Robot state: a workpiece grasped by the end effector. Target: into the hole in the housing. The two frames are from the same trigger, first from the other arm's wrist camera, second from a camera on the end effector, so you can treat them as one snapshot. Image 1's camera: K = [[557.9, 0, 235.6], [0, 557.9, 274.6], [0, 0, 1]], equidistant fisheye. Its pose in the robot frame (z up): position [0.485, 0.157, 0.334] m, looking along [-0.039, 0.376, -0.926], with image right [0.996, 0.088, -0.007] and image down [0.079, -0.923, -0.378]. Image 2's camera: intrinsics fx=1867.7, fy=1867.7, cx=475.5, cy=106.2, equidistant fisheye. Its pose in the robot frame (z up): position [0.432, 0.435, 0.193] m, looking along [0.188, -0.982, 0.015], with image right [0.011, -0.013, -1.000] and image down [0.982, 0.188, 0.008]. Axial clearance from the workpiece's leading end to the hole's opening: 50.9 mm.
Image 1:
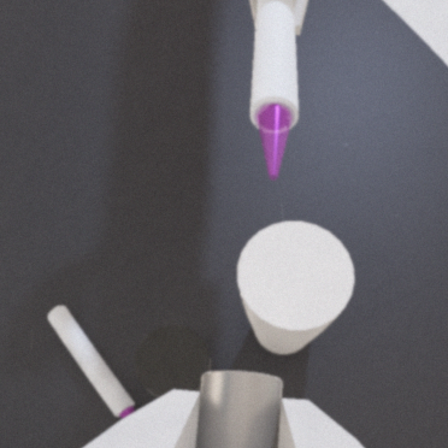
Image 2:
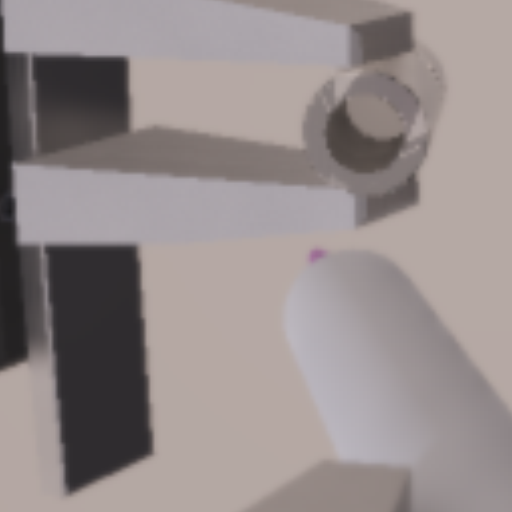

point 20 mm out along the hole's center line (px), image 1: (249, 292)
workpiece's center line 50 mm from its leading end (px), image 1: (274, 68)
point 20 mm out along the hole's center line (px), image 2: (348, 164)
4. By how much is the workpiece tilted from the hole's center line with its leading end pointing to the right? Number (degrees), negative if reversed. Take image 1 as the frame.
1
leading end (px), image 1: (273, 177)
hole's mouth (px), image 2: (365, 134)
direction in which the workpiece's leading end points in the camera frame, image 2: [-0.22, -0.15, 0.96]
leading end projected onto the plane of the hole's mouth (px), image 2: (365, 161)
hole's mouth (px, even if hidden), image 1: (242, 378)
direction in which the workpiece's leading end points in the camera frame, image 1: [-0.06, 0.81, -0.58]
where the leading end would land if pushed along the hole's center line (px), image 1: (259, 379)
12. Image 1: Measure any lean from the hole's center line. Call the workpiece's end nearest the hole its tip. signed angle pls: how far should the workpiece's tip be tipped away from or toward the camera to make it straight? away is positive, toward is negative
+15°
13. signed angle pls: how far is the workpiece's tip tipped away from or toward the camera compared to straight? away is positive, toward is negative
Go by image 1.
-15°
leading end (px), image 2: (317, 256)
